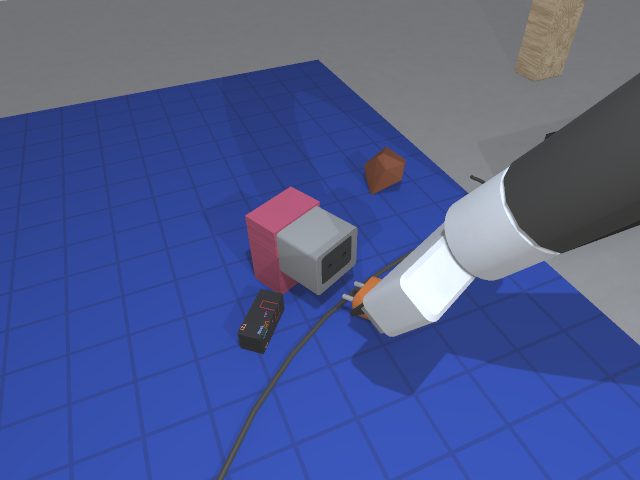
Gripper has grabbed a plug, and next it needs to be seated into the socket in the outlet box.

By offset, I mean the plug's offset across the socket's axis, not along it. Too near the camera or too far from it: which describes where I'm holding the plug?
Too far from it.

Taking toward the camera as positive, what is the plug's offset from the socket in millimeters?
-28 mm

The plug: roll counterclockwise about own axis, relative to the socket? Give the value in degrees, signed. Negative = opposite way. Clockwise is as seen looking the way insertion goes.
-1

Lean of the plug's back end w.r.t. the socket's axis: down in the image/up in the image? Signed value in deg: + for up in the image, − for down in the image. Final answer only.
10

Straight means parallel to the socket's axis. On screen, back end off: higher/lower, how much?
Higher, 10°

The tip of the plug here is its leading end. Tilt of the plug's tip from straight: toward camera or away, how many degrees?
Away, 5°

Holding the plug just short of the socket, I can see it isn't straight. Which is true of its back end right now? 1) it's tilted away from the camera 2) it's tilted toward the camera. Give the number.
2
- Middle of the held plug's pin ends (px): (349, 289)
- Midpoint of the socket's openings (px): (337, 260)
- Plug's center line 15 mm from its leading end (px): (363, 294)
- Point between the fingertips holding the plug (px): (368, 297)
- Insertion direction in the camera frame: [-0.75, -0.43, 0.51]
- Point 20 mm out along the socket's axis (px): (355, 271)
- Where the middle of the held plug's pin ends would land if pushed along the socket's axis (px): (339, 283)
